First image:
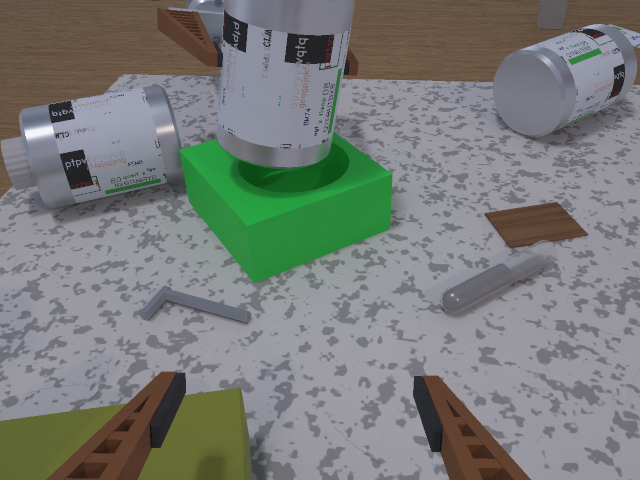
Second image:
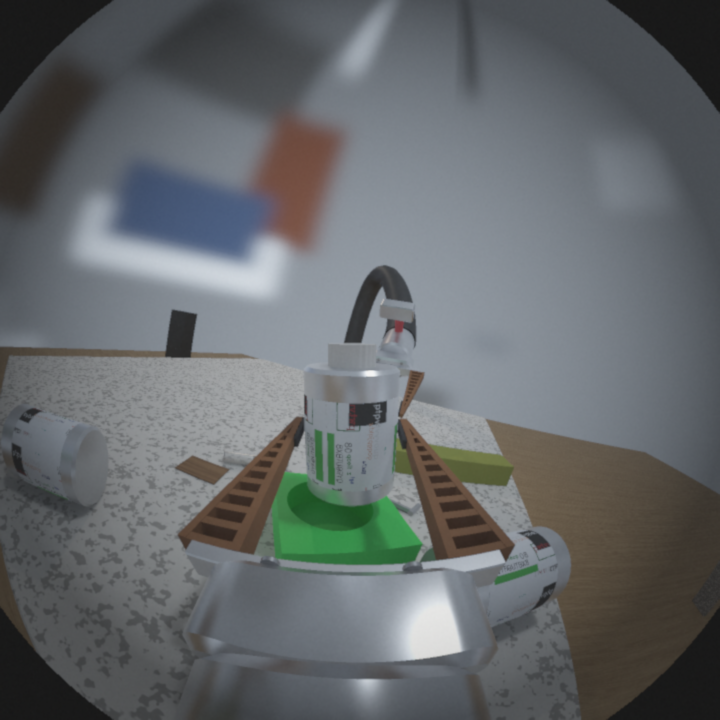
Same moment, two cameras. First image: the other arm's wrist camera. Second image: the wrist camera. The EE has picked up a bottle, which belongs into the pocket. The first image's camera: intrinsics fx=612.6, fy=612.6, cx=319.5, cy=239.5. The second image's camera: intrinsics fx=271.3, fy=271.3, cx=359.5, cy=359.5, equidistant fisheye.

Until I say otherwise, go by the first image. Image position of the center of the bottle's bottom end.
[273, 143]
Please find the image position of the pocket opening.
[293, 162]
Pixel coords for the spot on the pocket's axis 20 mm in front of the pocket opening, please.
[291, 125]
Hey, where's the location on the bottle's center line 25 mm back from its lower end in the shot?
[279, 92]
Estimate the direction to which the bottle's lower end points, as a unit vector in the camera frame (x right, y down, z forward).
[-0.15, 0.82, 0.55]
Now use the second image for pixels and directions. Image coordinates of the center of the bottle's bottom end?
[350, 484]
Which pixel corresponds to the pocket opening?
[330, 503]
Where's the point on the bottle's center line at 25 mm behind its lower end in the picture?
[350, 447]
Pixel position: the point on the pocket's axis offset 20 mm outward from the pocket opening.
[336, 476]
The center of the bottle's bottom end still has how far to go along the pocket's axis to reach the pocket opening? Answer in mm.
14.0 mm
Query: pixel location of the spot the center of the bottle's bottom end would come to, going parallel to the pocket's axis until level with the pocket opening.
[346, 501]
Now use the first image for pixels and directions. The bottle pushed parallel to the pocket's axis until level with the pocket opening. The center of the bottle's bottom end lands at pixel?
[276, 170]
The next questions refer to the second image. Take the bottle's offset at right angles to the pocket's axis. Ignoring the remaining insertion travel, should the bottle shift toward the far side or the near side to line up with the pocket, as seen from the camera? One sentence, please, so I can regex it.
It should shift toward the near side.
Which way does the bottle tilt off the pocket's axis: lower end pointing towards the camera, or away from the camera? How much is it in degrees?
1.2 degrees away
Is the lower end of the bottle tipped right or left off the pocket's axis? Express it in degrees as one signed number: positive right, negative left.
10.5
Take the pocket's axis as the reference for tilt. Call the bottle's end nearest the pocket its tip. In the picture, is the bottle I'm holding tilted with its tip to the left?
No
